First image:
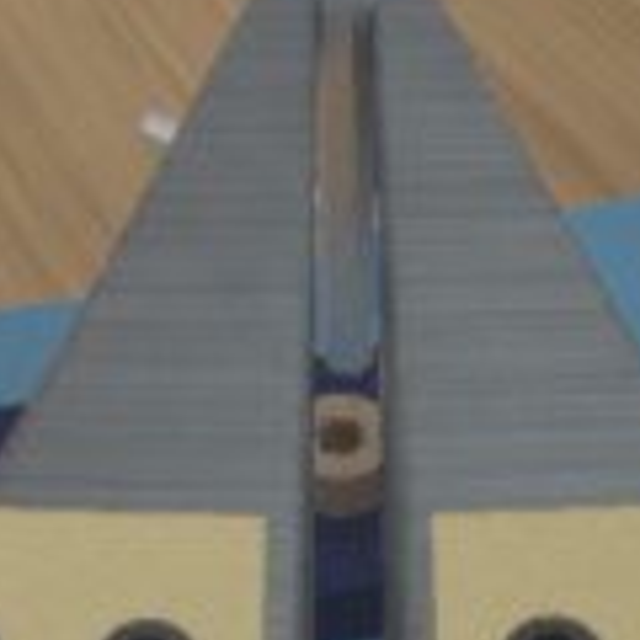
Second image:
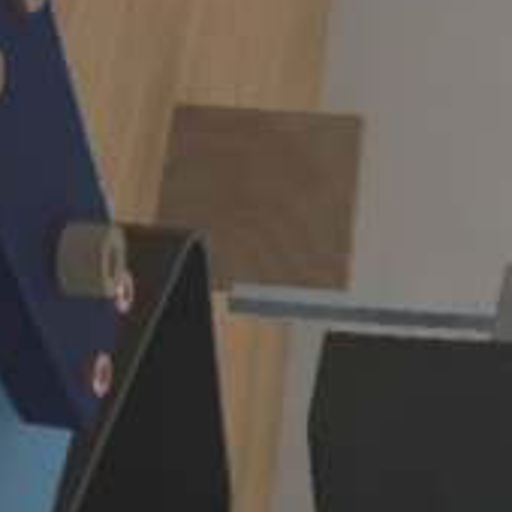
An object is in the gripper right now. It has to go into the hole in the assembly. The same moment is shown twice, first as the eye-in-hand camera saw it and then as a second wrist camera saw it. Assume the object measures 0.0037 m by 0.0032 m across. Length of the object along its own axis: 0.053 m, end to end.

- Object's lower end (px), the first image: [348, 358]
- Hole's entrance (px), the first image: [339, 435]
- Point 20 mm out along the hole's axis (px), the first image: [337, 270]
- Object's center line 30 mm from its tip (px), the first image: [345, 55]
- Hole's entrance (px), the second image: [114, 261]
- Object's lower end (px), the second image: [230, 298]
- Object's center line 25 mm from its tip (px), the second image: [459, 315]
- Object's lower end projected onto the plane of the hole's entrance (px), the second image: [106, 286]
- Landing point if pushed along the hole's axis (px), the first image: [349, 472]
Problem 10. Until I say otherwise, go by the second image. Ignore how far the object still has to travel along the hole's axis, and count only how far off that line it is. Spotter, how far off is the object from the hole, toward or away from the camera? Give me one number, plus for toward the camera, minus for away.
+2.3 mm
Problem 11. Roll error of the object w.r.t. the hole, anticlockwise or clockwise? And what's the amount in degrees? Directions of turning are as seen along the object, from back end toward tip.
Can't tell exactly from this view: somewhere between 16° clockwise and 14° anticlockwise. A closer look or another angle would help.
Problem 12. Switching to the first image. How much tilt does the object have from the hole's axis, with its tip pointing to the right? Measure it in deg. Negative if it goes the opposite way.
0
